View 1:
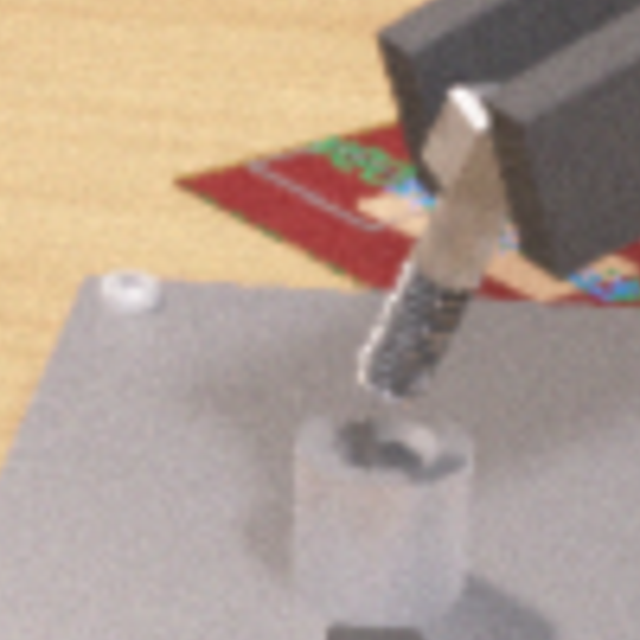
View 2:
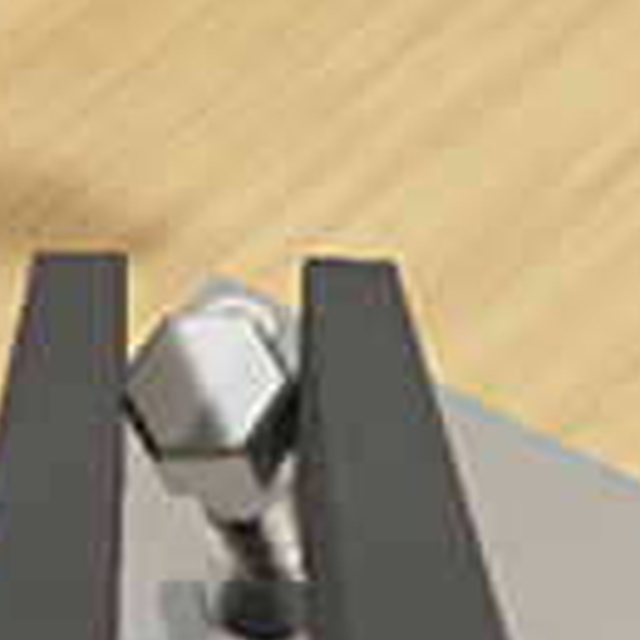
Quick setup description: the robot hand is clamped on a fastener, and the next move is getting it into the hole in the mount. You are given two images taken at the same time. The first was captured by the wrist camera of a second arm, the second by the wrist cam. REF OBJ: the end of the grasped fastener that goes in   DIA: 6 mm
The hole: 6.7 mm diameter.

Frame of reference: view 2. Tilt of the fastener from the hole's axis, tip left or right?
right
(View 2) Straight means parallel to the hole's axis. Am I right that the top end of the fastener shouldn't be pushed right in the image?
No
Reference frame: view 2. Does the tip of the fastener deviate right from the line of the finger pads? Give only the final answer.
yes
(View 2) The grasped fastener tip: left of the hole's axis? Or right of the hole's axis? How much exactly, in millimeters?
left, 0.1 mm
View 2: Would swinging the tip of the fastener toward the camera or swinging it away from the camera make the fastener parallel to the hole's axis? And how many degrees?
toward, 18°
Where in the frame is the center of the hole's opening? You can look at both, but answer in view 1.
x=384, y=445
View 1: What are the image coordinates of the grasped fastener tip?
x=388, y=384
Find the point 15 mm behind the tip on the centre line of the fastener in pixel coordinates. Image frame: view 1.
x=467, y=221
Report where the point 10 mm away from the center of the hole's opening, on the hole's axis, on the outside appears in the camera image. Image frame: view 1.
x=391, y=330
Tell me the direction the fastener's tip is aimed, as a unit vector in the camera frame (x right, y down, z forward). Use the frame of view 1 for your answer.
[-0.35, 0.71, 0.61]
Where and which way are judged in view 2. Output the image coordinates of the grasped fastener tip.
x=267, y=543
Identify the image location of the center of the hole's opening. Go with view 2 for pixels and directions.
x=264, y=594
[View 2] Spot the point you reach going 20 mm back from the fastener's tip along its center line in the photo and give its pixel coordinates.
x=215, y=412
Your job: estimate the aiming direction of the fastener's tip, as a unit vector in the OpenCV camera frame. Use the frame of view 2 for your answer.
[0.16, 0.39, 0.91]
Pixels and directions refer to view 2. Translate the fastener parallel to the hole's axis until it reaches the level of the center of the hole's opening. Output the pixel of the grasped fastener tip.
x=263, y=595
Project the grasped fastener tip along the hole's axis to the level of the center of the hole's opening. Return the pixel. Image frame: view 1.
x=385, y=445
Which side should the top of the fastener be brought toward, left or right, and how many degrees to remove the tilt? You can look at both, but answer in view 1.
Left, 21°
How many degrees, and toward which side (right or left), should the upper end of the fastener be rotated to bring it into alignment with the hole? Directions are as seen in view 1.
21° to the left
